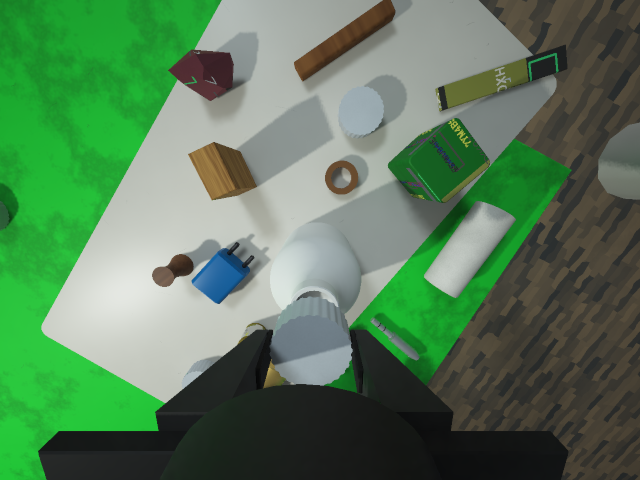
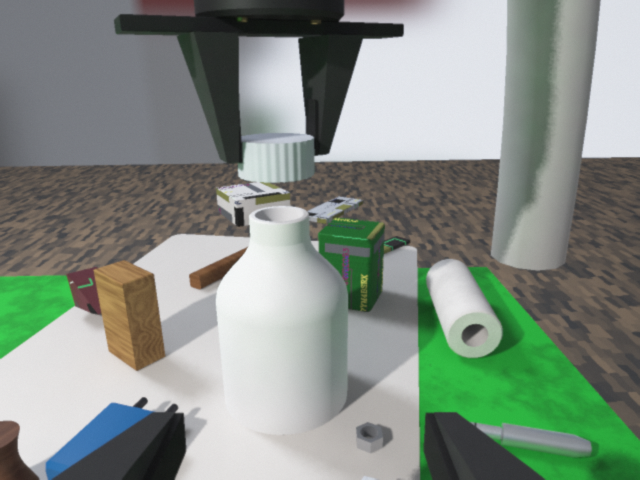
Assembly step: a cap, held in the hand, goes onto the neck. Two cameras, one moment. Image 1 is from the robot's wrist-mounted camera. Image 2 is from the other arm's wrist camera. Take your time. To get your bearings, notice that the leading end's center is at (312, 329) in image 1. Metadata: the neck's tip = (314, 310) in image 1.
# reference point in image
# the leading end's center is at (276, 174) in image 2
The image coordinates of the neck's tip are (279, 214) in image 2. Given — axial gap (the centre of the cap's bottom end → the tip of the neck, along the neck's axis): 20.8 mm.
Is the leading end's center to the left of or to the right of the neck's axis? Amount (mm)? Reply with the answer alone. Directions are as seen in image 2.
0.4 mm left

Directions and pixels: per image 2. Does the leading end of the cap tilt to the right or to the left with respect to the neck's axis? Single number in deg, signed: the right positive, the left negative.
0

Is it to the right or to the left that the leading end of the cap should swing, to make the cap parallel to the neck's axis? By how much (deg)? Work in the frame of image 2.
0°

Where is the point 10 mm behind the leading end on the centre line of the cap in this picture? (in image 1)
(311, 341)

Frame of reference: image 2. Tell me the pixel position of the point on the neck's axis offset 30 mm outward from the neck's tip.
(276, 155)

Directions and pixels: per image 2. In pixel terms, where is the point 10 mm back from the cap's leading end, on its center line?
(275, 154)

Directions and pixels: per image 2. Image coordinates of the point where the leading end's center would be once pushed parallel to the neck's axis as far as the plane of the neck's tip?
(278, 214)

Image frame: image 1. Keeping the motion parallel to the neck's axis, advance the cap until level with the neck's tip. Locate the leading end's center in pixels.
(313, 309)
